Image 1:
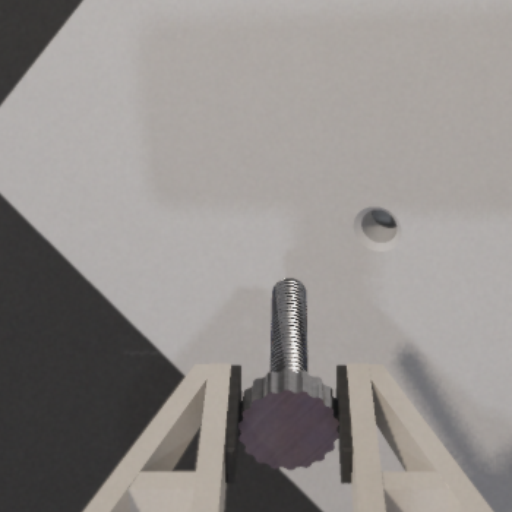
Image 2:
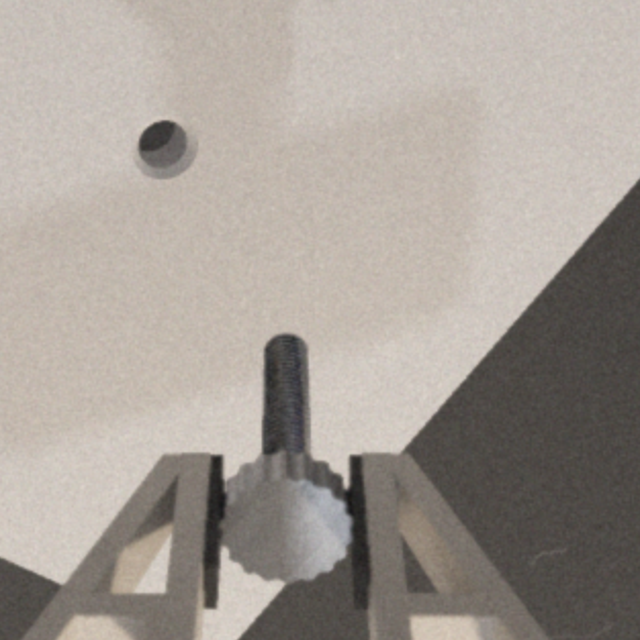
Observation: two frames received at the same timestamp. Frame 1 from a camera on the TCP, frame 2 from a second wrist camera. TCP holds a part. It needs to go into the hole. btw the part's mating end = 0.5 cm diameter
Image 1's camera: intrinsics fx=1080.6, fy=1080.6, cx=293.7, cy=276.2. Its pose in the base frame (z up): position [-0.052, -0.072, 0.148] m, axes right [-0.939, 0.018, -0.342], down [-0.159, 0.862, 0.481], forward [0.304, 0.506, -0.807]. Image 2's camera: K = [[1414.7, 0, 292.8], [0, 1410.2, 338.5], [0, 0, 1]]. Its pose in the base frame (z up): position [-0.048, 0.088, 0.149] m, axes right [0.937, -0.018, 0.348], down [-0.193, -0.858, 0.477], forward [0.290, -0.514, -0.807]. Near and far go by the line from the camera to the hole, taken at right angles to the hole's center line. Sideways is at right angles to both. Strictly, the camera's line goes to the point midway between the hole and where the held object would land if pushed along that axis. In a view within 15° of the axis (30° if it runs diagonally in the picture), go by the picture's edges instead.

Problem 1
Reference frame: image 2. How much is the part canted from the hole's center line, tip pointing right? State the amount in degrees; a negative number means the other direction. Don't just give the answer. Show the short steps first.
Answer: Tip at (286, 351)
30 mm back along its center line: (286, 523)
If it were straight, that would be at (399, 509)
The difference has a component of 108.9 px left
At about 10.51 px/mm, that's 108.9 / 10.51 = 10.4 mm
Its back end leans asin(10.4 / 30) = 20° that way, so its tip points right
Answer: 20

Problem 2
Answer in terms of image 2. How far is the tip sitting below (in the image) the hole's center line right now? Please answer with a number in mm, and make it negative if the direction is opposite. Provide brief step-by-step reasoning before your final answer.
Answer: Tip at (286, 351), hole at (165, 147)
Gap along the axis ≈ 38.3 mm
Pushed straight in, it lands at (185, 208)
Its miss has a component of 63.8 px down in the image
Scale that way ≈ 7.15 px/mm
Offset = 63.8 / 7.15 = 8.9 mm
Answer: 8.9

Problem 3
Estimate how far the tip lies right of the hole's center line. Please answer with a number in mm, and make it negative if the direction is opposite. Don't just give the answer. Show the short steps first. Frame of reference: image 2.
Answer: Tip at (286, 351), hole at (165, 147)
Gap along the axis ≈ 38.3 mm
Pushed straight in, it lands at (185, 208)
Its miss has a component of 17.0 px right
Scale that way ≈ 7.59 px/mm
Offset = 17.0 / 7.59 = 2.2 mm
Answer: 2.2
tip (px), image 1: (289, 291)
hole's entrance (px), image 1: (377, 229)
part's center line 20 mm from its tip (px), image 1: (289, 374)
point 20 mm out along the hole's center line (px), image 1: (342, 285)
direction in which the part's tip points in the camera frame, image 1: [0.00, -0.51, 0.86]
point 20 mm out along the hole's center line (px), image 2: (213, 211)
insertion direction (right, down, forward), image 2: [-0.35, -0.48, 0.81]
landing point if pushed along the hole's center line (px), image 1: (366, 181)
